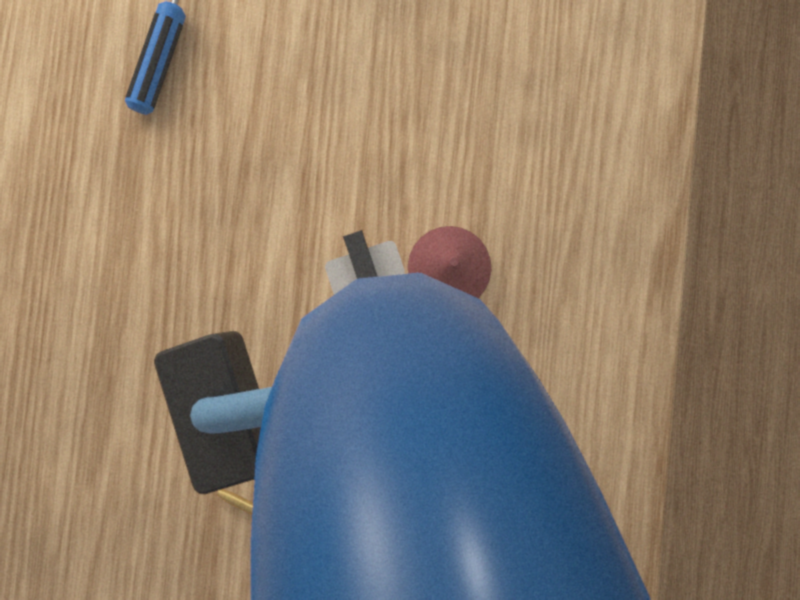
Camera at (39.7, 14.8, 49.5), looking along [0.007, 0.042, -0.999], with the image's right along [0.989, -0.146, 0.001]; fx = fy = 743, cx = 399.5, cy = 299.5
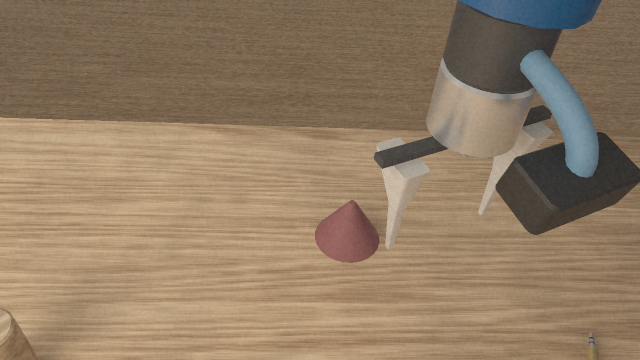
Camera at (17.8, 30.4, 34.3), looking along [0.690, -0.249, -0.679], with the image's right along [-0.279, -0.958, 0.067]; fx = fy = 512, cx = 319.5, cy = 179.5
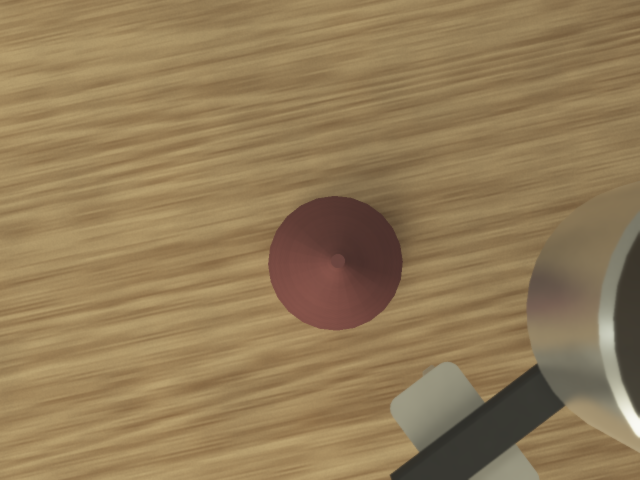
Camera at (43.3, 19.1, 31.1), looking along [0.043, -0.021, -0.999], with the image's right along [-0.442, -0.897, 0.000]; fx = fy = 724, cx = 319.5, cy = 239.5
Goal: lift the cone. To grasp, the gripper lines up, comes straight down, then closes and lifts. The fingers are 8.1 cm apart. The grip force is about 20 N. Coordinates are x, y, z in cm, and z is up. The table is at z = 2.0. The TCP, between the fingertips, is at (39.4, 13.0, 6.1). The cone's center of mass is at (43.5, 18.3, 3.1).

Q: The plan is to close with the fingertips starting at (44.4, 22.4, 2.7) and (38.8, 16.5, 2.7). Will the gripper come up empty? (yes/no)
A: yes
